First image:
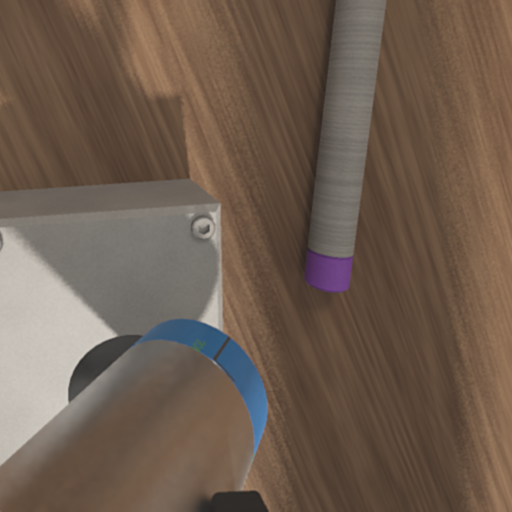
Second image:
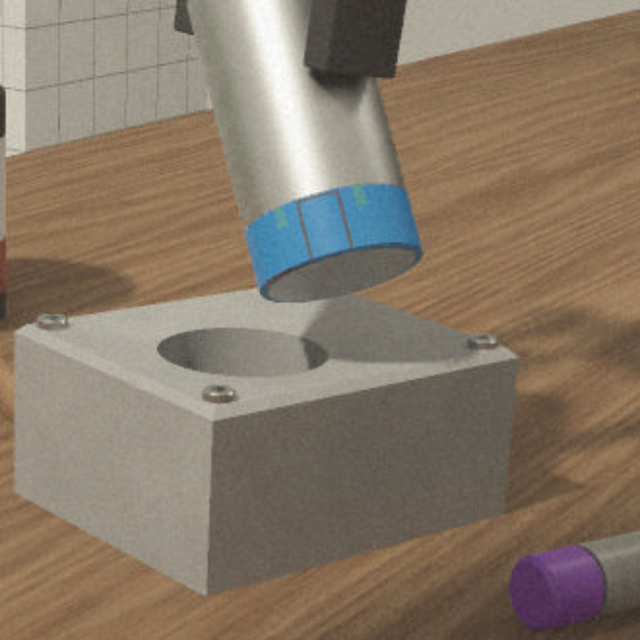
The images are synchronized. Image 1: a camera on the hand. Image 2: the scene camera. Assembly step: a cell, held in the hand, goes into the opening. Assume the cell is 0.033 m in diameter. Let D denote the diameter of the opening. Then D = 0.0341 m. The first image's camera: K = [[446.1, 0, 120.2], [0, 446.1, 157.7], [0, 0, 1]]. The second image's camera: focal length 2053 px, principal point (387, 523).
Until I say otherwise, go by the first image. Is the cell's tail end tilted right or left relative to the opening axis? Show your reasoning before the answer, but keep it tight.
Tip at (195, 387)
30 mm back along its center line: (136, 473)
If it were straight, that would be at (238, 503)
The difference has a component of 91.4 px left
At about 5.79 px/mm, that's 91.4 / 5.79 = 15.8 mm
Its tail end leans asin(15.8 / 30) = 32° that way, so its tip points right
So: Left
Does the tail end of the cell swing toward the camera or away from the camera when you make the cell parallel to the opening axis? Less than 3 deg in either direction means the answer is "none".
Away
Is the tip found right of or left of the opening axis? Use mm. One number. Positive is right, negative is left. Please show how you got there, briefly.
Tip at (195, 387), opening at (129, 392)
Gap along the axis ≈ 17.5 mm
Pushed straight in, it lands at (180, 346)
Its miss has a component of 60.0 px right
Scale that way ≈ 3.64 px/mm
Offset = 60.0 / 3.64 = 16.5 mm
So: 16.5
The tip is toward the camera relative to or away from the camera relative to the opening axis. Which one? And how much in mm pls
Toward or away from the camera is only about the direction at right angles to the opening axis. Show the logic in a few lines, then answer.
The first image: tip at (195, 387), opening at (129, 392)
The second image: tip at (342, 275), opening at (243, 351)
Let g be the gap along the axis, d the offset away from the first image's camera, and s the offset to the right in the first image
s ≈ 16.5 mm
In the first image it looks 1.4 mm out along the axis: 0.59 g + 0.8 d - 0.08 s = 1.4
In the second image it looks 15.7 mm out along the axis: 0.96 g - 0.22 d - 0.19 s = 15.7
Solving: g = 17.4 mm, d = -9.5 mm
So: Toward, 9.5 mm
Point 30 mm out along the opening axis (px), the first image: (143, 486)
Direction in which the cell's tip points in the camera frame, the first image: [0.49, -0.06, 0.87]
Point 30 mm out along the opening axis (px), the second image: (249, 202)
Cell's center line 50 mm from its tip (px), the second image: (280, 37)
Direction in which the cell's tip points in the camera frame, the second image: [0.25, 0.96, -0.13]
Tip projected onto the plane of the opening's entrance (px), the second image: (337, 361)
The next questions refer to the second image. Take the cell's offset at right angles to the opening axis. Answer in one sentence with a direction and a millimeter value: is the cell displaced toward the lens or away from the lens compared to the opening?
It is displaced 3.0 mm toward the lens.
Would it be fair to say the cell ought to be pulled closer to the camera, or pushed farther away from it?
pushed
